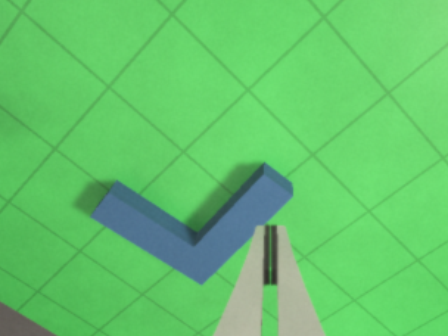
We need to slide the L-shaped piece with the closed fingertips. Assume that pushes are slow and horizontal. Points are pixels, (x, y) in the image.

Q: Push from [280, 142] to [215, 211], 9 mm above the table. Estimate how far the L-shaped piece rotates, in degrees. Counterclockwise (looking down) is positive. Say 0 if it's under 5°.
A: 0
